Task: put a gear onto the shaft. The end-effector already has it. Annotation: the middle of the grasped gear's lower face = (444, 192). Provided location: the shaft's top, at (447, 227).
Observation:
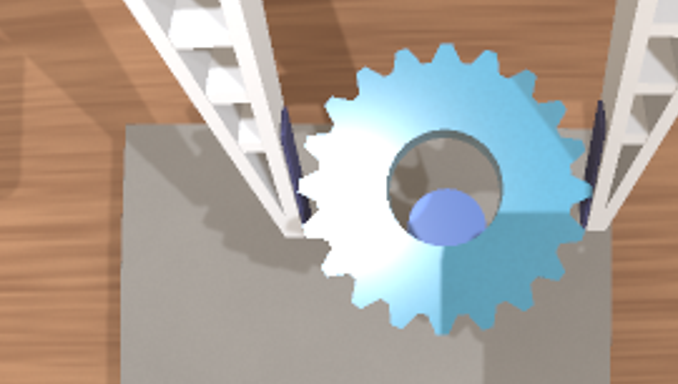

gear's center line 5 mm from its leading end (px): (444, 190)
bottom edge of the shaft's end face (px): (447, 266)
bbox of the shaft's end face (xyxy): [408, 189, 485, 266]
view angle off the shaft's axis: 6°
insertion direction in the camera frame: [-0.03, 0.04, 1.00]
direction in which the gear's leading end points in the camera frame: [0.03, 0.00, 1.00]
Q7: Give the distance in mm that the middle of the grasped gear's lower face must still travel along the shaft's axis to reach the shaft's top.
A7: Can't tell exactly from nearly end-on: about 4 to 20 mm. A look from the side would help.
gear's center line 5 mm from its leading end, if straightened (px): (446, 188)
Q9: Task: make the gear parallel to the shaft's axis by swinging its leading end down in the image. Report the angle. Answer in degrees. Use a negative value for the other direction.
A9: +2
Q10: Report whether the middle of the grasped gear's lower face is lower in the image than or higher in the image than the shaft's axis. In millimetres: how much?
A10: higher, 4.4 mm
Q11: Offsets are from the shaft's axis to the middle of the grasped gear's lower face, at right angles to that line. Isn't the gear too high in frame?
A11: Yes
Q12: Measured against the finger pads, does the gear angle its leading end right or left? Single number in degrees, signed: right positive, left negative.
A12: 0
